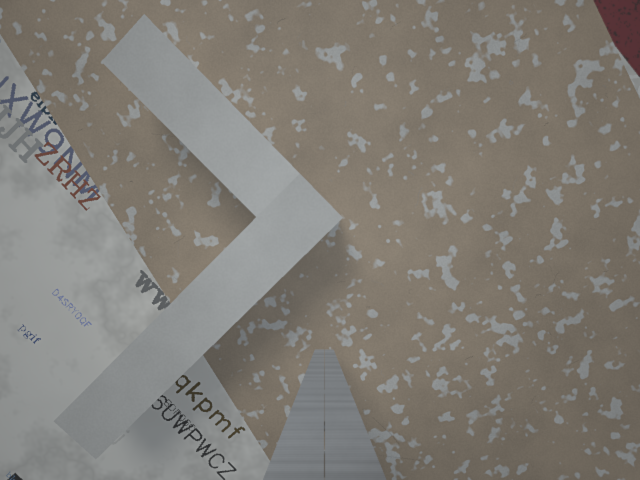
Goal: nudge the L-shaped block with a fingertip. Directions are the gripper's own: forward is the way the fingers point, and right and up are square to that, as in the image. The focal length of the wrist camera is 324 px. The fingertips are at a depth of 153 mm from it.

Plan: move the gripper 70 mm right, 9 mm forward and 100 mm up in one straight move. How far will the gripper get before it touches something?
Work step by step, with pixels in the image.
Path of the gripper's tip: (324, 355) to (488, 134)
Height above the table: 12 mm to 18 mm
Nothing is in the way.
Answer: All the way

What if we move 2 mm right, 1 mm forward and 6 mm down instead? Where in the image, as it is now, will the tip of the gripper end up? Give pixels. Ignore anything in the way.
(328, 366)
